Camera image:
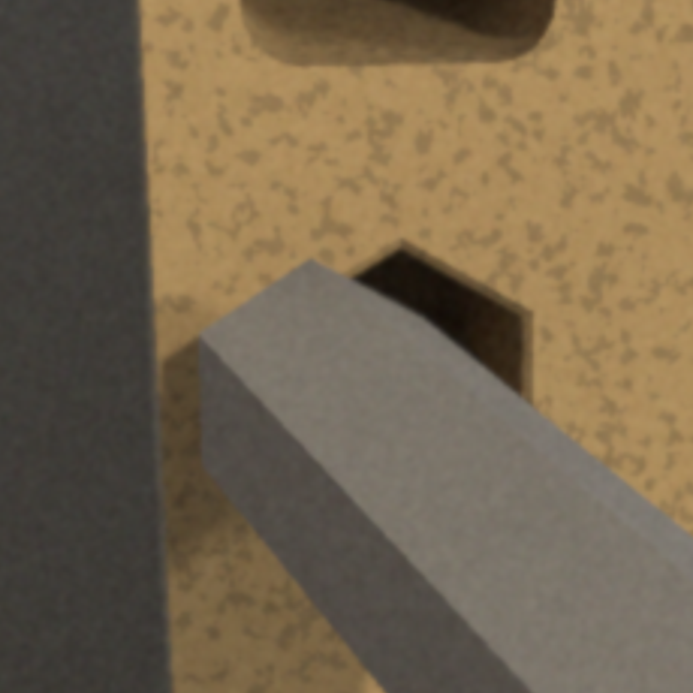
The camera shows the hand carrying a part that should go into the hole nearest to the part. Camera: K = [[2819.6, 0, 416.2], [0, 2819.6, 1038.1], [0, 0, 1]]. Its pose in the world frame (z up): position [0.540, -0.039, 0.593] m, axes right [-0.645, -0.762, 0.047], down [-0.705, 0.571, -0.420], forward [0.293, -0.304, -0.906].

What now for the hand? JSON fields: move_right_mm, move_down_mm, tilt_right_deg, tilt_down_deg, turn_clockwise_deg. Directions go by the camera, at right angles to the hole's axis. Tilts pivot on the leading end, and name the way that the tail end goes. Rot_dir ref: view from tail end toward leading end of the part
{"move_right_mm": 6.1, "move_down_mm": 1.9, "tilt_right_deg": -12, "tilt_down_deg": -1, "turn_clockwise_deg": 0}
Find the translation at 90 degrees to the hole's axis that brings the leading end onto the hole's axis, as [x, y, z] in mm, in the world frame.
[-4.6, -4.2, -1.5]
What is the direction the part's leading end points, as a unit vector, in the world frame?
[0.75, -0.30, -0.59]
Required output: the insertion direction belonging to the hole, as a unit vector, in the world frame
[0.63, -0.46, -0.62]
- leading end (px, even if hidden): [307, 387]
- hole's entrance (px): [402, 392]
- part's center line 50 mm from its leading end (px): [592, 671]
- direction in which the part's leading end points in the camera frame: [-0.29, -0.45, 0.85]
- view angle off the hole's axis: 15 degrees
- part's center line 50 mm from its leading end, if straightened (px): [364, 670]
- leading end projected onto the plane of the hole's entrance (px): [302, 364]
